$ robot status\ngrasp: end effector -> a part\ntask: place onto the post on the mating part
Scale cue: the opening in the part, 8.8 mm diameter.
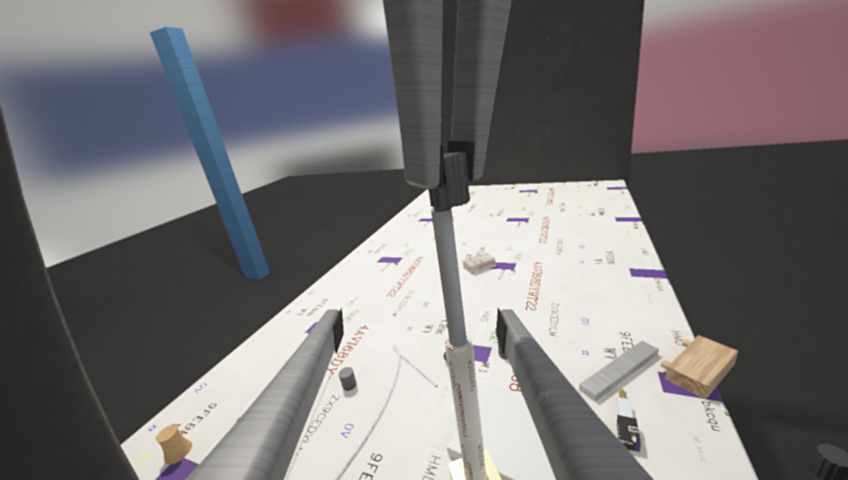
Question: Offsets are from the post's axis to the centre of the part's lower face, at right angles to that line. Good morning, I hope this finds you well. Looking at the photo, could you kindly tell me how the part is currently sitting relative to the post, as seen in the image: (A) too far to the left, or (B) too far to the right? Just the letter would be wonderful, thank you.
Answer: B
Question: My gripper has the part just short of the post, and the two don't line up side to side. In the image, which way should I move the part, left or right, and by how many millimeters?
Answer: Left, 3.8 mm
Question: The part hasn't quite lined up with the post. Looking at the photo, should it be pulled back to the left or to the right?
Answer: It should be pulled back to the left.
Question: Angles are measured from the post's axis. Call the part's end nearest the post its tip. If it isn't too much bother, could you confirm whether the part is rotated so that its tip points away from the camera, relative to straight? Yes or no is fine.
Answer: No
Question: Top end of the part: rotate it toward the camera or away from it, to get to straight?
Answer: Toward
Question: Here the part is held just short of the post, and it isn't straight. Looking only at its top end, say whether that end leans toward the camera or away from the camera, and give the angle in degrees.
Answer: Away from the camera, 5°
